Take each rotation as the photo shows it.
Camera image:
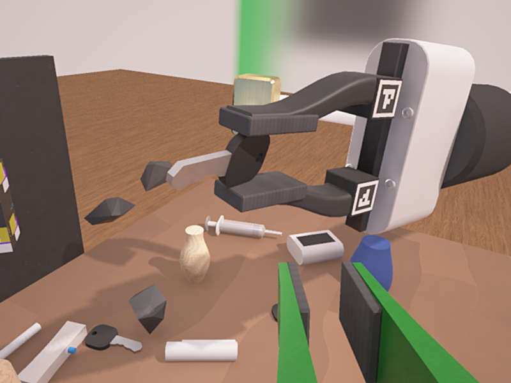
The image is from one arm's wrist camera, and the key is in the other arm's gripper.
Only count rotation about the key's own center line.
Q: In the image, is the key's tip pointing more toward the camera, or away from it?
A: Toward
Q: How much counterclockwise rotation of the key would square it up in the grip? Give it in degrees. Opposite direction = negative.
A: 15
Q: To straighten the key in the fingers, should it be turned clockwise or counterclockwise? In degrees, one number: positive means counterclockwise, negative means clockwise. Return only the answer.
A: 15
